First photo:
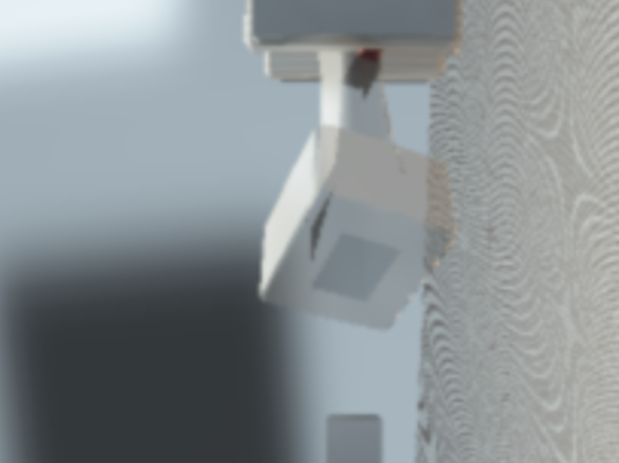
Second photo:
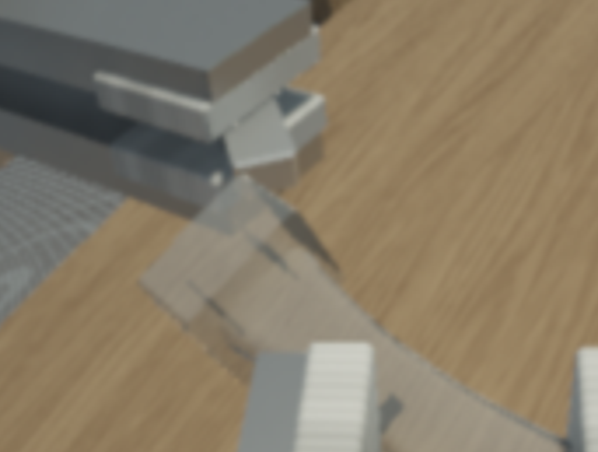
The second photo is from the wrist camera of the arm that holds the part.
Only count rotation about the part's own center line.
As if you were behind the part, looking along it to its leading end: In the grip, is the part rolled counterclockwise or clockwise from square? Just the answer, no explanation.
counterclockwise
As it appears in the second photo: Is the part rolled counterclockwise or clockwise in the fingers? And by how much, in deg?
counterclockwise, 24°
